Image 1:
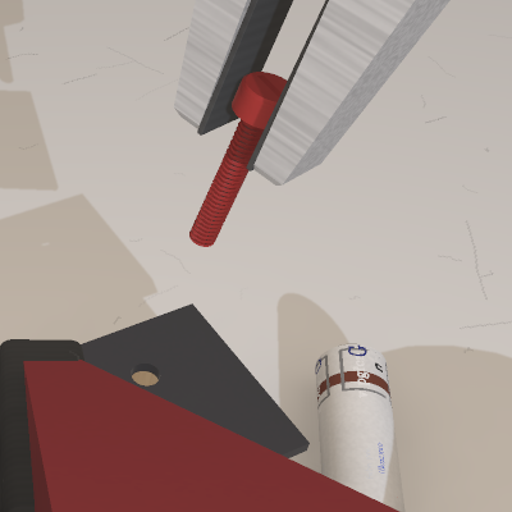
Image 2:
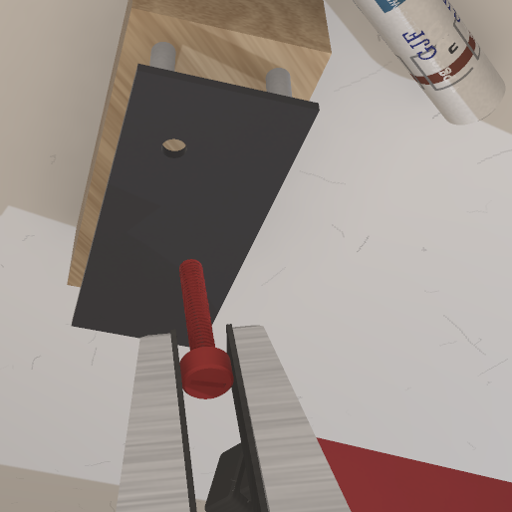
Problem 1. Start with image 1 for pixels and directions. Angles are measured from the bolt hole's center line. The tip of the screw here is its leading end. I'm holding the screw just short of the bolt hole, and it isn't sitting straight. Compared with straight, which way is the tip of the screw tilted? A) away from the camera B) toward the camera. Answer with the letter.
B
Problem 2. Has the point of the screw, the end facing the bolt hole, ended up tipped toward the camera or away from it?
Toward the camera
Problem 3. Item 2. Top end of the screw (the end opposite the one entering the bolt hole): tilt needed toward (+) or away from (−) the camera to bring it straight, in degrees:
3.2°
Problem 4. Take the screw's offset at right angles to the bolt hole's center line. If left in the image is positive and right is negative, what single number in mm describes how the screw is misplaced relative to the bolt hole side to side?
-5 mm
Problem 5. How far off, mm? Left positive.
-5 mm
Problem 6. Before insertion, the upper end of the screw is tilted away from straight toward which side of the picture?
Right
